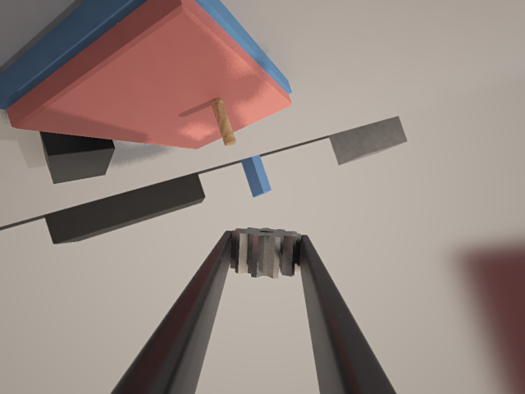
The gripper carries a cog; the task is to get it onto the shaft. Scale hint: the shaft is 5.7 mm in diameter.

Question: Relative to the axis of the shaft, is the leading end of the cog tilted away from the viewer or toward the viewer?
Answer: Toward

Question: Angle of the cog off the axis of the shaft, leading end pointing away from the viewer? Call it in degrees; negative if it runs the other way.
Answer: -2

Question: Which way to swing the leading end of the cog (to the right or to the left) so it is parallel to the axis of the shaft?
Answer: Left

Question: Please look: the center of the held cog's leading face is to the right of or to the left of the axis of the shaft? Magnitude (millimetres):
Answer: 3 mm right

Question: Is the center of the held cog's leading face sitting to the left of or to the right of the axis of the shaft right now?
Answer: Right

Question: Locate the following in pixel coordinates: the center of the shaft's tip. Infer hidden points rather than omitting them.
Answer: (230, 144)

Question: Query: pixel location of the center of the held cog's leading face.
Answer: (266, 231)

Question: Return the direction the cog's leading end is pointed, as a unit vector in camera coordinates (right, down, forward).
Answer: [0.05, -1.00, 0.00]

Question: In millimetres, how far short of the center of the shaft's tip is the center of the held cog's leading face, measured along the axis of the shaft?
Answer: 44 mm

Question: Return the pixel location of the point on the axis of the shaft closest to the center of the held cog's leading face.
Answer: (260, 233)

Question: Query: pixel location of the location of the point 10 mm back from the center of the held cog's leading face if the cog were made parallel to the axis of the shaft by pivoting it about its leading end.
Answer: (273, 252)

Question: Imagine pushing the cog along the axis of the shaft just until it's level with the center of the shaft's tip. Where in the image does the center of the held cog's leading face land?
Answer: (236, 142)
